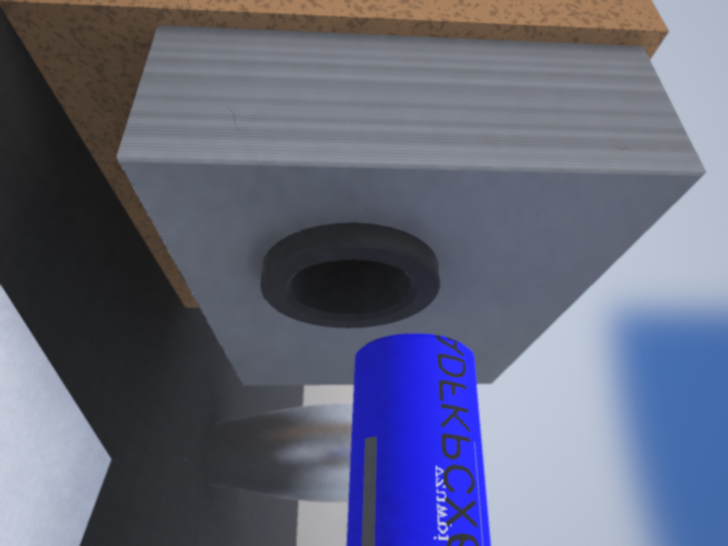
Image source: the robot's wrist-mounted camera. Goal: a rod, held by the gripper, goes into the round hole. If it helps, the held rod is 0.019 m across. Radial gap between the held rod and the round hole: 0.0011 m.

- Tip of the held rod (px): (413, 354)
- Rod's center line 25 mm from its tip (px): (417, 530)
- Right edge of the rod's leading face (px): (467, 355)
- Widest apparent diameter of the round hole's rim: 122 px
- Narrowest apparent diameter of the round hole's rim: 56 px
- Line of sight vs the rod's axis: 69°
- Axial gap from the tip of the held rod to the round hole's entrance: 0.0116 m
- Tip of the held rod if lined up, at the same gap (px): (351, 357)
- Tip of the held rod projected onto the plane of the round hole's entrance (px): (408, 290)

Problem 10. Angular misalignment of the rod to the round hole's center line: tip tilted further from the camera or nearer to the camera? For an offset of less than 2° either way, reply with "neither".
neither

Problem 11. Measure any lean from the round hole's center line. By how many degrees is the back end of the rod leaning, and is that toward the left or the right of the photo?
3°, toward the left.

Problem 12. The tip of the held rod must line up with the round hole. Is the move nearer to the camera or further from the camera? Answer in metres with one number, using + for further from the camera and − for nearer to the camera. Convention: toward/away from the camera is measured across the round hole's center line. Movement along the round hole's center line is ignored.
0.0004
